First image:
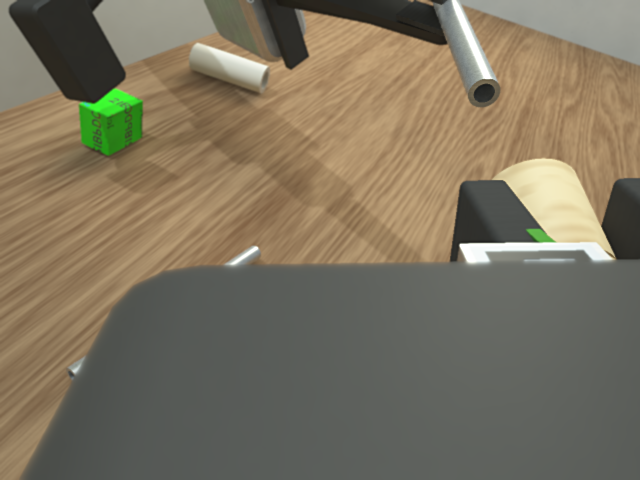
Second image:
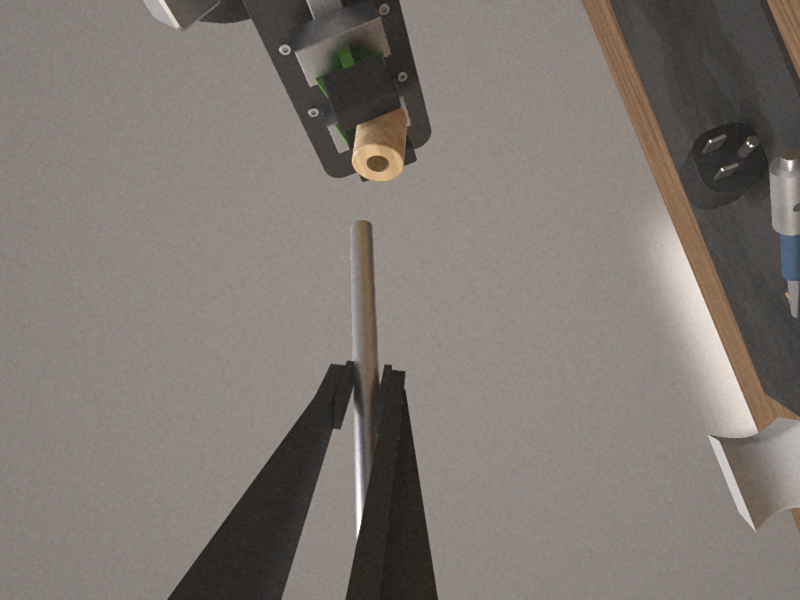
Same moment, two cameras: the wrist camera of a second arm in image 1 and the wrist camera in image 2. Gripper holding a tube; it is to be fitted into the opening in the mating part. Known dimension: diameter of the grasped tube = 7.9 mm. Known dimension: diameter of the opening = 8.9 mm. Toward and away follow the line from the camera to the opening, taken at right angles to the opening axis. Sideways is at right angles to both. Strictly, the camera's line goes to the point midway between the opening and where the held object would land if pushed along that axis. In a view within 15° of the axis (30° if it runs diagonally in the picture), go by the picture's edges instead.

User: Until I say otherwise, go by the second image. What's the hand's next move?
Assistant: Swing the tube's tail end 7.0 degrees to the left, pivoting on its tip. Move the tube 3 mm to the right and 2 mm away from the viewer. Then push it straight in.

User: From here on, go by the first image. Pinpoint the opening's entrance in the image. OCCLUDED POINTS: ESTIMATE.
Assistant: (527, 192)

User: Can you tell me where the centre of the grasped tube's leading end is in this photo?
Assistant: (484, 93)

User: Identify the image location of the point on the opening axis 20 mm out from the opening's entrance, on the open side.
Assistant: (505, 132)

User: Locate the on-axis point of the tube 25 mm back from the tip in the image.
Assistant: (466, 50)

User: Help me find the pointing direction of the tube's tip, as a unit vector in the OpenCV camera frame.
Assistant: [-0.03, 0.69, -0.72]

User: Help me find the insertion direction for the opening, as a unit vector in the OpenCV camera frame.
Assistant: [0.01, 0.77, -0.64]

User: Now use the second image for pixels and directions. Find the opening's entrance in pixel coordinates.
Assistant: (377, 163)

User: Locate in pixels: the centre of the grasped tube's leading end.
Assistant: (361, 226)

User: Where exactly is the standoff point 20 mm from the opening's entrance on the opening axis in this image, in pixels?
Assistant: (373, 204)

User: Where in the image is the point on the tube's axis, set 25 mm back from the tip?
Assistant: (363, 287)

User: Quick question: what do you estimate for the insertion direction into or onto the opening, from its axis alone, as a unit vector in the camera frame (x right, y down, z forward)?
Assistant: [0.06, -0.85, 0.52]

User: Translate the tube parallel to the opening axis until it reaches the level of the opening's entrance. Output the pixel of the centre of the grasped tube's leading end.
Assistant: (369, 159)

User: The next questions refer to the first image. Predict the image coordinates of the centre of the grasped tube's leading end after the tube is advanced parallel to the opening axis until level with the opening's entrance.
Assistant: (517, 184)
